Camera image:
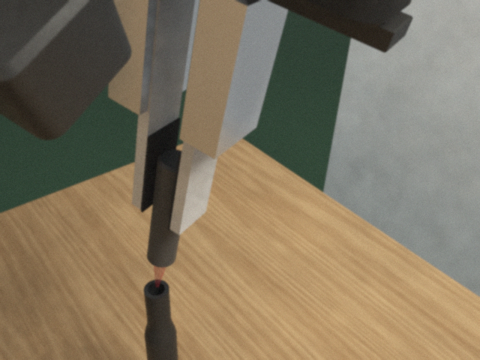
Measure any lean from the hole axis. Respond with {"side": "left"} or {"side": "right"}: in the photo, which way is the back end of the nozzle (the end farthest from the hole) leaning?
{"side": "right"}
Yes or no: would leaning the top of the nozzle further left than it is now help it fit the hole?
yes
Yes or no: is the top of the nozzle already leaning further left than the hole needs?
no
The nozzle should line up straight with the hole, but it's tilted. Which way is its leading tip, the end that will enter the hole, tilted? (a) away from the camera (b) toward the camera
a
